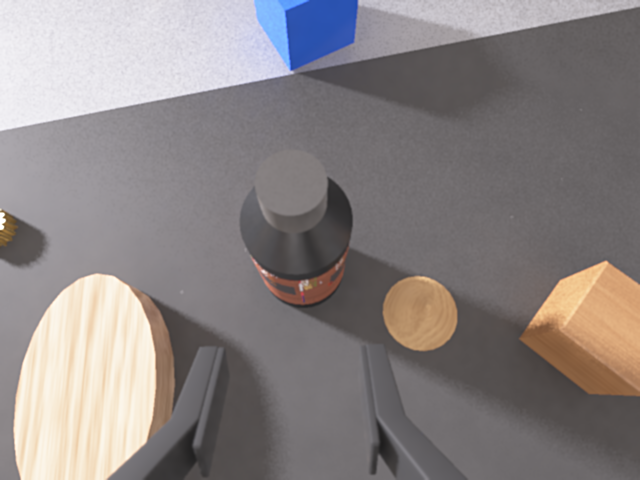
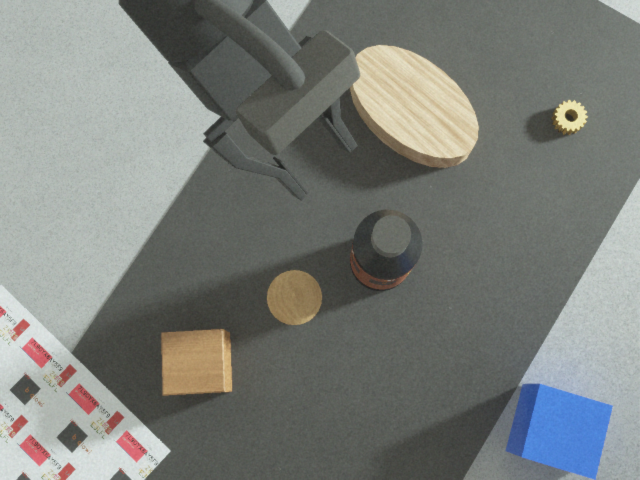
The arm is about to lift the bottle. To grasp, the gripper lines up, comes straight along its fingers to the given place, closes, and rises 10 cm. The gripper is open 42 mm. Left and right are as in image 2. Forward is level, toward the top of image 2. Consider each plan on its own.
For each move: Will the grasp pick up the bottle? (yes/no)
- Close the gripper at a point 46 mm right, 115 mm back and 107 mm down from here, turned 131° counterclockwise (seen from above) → no
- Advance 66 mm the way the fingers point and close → no
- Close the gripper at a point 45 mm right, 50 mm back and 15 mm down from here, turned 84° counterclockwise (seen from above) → yes
